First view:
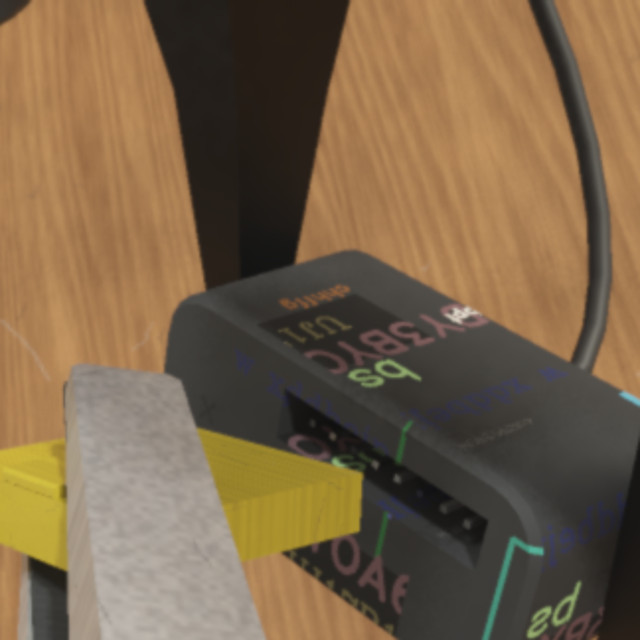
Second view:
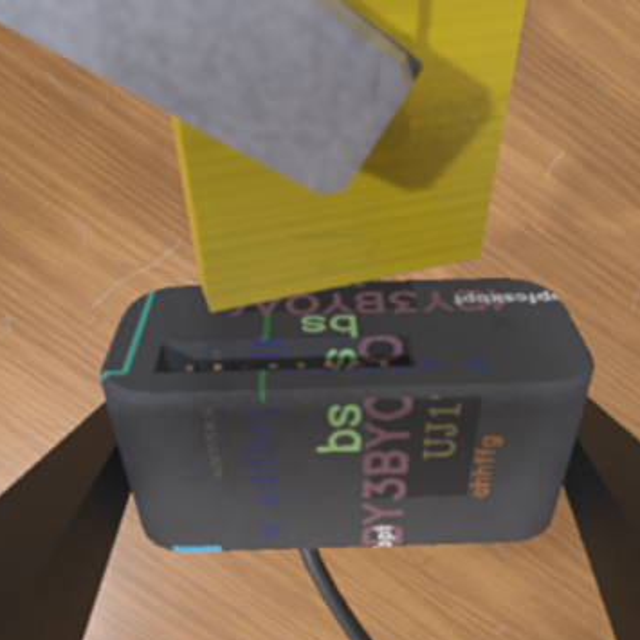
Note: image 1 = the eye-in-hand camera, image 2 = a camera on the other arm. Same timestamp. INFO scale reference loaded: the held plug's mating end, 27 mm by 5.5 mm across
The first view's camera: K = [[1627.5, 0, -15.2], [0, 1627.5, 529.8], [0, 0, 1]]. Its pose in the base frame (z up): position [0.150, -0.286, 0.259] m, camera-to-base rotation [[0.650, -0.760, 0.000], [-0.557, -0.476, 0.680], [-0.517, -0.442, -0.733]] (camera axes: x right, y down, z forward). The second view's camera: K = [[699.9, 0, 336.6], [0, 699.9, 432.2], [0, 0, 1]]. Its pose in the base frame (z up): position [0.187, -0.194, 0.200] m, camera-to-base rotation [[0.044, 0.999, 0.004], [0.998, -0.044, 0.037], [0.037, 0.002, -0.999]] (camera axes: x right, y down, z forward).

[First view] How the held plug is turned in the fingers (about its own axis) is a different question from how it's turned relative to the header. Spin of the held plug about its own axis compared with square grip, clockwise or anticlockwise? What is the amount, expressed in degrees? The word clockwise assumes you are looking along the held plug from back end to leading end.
31° anticlockwise
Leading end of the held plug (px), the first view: (258, 471)
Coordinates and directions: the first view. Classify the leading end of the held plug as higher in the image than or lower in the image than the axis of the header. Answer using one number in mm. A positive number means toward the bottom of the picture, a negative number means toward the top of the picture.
-4.5
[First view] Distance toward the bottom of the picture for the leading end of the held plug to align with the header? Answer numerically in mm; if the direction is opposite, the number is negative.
4.5
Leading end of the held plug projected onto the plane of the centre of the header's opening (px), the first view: (332, 443)
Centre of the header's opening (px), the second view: (286, 353)
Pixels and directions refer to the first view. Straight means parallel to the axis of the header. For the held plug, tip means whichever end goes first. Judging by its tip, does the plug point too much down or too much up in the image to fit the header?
down
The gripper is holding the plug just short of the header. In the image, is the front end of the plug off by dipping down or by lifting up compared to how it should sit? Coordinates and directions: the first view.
down
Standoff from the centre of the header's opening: 9.9 mm
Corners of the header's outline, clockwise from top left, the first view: (284, 388), (488, 520), (474, 572), (276, 437)
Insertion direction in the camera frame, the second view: [0.01, 0.76, 0.65]
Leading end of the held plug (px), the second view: (342, 269)
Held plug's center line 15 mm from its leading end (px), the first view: (139, 497)
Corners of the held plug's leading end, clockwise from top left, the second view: (199, 280), (456, 230), (480, 259), (211, 314)
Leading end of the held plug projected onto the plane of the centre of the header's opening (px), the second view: (342, 354)
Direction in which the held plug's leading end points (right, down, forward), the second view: [0.00, 0.67, 0.74]
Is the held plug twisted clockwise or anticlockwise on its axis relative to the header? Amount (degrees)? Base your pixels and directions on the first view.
17° anticlockwise
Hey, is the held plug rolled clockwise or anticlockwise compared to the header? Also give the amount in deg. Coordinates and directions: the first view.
17° anticlockwise
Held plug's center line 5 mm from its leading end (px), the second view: (342, 224)
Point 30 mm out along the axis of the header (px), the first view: (133, 569)
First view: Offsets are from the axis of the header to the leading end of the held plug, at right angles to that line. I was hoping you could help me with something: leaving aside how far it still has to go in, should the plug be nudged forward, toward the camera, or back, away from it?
forward
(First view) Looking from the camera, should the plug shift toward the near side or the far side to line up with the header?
Near side
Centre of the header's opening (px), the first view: (375, 475)
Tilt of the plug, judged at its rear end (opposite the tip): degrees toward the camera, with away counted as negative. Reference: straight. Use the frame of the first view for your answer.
5°
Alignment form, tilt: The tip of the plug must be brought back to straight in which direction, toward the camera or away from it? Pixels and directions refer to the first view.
The tip must be brought back 5° toward the camera.
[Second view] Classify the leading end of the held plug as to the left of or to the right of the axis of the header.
Right
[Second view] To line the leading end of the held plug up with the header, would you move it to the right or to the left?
Left
